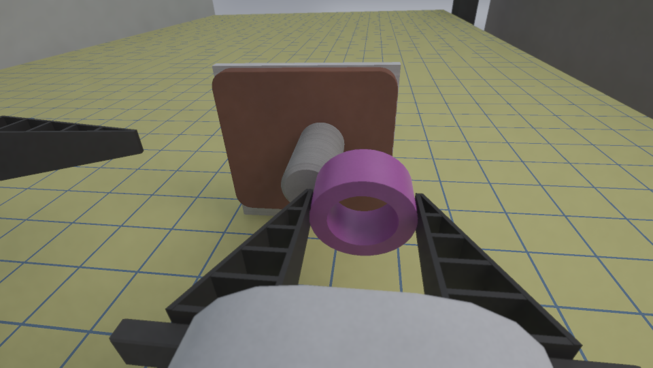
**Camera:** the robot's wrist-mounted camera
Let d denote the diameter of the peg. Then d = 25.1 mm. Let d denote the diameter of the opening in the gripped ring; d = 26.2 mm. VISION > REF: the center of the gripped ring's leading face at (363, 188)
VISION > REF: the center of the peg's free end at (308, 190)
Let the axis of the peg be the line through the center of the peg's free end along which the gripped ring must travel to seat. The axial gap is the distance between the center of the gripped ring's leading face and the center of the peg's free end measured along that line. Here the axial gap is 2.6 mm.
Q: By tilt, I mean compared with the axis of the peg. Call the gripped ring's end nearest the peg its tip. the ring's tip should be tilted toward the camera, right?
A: no

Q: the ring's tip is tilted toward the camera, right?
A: yes

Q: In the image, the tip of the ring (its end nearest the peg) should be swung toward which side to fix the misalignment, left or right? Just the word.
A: right

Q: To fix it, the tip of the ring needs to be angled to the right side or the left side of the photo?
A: It needs to be angled to the right side.

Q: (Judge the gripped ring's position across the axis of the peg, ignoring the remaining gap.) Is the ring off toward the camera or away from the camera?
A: toward the camera

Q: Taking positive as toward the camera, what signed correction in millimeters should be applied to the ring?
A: -7.4 mm

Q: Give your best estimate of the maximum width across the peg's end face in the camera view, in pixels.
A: 48 px

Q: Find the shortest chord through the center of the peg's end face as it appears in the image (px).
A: 39 px

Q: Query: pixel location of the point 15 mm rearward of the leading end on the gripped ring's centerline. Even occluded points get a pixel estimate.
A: (362, 214)

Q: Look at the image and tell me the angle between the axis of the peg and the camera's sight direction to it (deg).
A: 36°

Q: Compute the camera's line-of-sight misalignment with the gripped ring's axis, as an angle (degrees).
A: 41°

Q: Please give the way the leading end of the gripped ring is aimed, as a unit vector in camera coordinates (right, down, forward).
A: [0.10, -0.65, 0.76]

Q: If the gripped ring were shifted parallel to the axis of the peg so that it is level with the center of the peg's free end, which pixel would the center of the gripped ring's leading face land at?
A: (363, 185)
